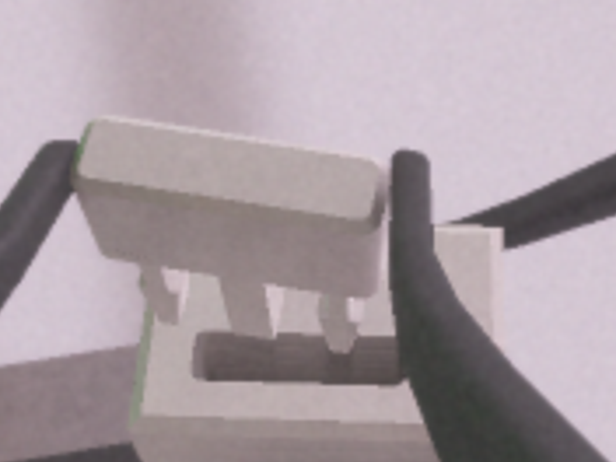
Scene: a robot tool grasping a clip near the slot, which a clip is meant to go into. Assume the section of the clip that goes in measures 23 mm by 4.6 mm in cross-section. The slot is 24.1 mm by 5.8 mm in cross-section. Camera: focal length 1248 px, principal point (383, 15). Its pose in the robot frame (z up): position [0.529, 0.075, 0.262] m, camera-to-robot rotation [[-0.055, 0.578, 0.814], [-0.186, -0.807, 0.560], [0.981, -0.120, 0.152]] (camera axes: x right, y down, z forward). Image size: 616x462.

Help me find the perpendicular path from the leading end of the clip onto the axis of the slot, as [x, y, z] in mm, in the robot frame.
[-0.2, -1.5, 3.7]
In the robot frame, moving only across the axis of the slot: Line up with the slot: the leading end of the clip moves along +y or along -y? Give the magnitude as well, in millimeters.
1.5 mm -y
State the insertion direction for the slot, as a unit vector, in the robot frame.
[1.00, 0.00, 0.05]
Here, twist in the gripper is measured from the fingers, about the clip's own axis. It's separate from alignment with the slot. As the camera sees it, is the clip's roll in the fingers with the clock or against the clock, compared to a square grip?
with the clock
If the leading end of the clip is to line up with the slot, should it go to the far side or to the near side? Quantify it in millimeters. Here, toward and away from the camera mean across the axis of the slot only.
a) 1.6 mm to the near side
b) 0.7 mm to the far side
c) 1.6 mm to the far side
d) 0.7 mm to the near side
a
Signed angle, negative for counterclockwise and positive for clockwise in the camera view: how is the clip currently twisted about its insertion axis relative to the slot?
8°
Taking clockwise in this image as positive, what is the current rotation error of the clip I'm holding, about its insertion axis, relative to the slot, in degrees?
+8°
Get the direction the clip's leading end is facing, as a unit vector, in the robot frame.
[1.00, 0.00, 0.05]
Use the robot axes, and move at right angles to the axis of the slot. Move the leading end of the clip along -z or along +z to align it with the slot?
+z
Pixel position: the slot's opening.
(299, 358)
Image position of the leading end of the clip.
(258, 317)
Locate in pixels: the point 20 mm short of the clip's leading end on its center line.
(242, 236)
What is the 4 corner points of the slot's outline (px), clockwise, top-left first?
(195, 330), (406, 336), (405, 386), (189, 380)
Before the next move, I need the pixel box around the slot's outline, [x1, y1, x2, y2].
[189, 330, 406, 386]
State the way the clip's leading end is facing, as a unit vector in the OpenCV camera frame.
[-0.01, 0.57, 0.82]
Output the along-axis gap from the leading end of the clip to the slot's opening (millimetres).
10.3
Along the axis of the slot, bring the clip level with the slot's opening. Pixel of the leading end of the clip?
(264, 351)
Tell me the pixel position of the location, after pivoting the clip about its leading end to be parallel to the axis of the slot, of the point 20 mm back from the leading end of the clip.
(242, 236)
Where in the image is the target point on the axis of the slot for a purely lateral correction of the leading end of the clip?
(294, 324)
